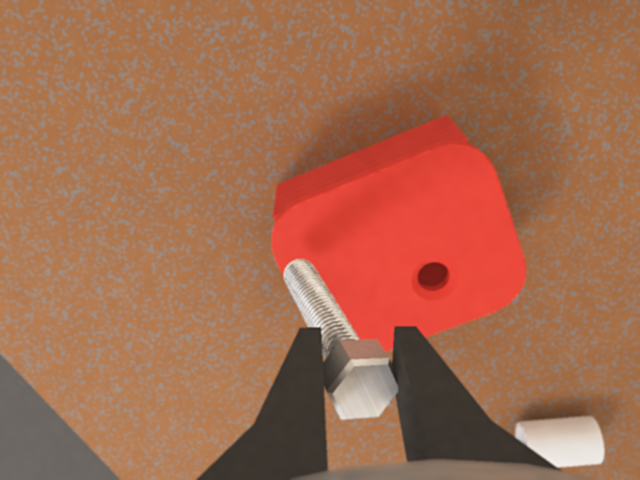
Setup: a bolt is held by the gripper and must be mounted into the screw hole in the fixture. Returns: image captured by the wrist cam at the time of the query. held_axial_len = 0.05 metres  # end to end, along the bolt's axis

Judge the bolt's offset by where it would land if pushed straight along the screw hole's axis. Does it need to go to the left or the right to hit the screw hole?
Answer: right

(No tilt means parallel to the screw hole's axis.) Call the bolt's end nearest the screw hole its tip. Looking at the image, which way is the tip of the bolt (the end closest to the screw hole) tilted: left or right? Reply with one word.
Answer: left

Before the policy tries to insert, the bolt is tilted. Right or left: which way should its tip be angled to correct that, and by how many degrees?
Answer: Right, 14 degrees

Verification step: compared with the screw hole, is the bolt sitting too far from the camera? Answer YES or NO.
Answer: NO

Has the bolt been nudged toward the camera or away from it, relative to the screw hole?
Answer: Toward it

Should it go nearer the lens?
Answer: No
